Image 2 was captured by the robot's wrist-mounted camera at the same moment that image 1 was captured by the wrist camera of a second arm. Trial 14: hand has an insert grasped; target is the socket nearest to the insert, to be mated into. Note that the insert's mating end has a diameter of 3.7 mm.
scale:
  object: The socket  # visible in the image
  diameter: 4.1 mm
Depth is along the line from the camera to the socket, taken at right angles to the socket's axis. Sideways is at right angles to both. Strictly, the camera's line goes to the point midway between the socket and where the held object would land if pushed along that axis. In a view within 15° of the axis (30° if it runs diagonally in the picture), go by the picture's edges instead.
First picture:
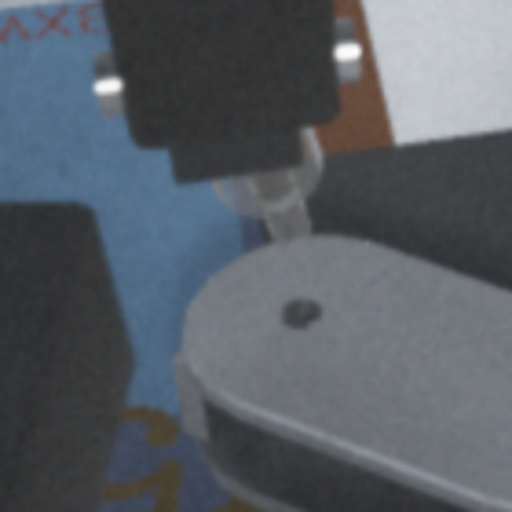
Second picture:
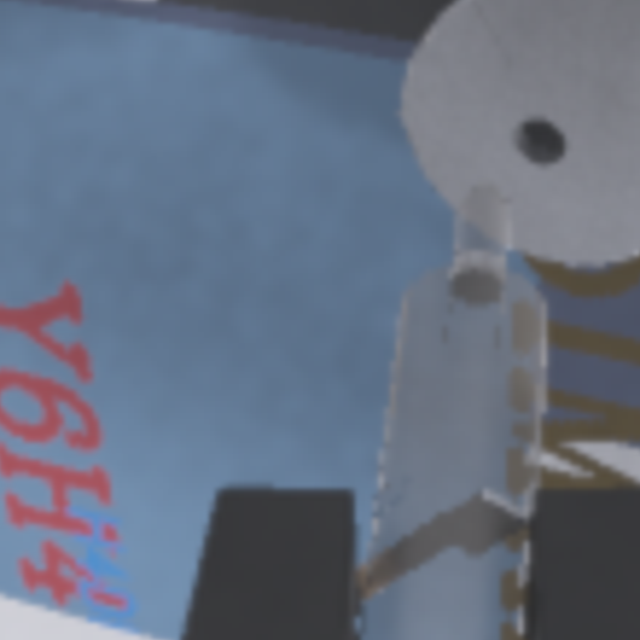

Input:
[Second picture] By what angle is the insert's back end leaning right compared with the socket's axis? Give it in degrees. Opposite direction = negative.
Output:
+16

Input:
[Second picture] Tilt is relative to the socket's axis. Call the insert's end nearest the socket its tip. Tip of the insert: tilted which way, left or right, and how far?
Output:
16° to the left

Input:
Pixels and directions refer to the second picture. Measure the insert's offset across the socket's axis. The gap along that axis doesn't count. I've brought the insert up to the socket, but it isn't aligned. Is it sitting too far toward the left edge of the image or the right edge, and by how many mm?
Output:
The left edge, 1.8 mm

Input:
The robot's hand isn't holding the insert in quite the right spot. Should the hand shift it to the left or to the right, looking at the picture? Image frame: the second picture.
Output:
It should shift it to the right.

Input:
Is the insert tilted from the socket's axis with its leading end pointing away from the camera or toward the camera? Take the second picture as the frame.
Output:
Toward

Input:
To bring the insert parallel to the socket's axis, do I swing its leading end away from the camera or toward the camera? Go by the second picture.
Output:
Away
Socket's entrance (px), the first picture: [301, 313]
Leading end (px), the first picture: [296, 240]
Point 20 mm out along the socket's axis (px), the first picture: [282, 160]
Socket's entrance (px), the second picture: [540, 141]
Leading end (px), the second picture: [486, 190]
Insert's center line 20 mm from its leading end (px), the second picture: [466, 399]
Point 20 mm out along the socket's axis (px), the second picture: [459, 293]
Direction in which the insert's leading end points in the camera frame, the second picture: [0.08, -0.79, 0.61]
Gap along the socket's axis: 8.2 mm
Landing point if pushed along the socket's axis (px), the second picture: [518, 133]
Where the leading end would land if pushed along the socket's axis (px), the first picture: [303, 300]
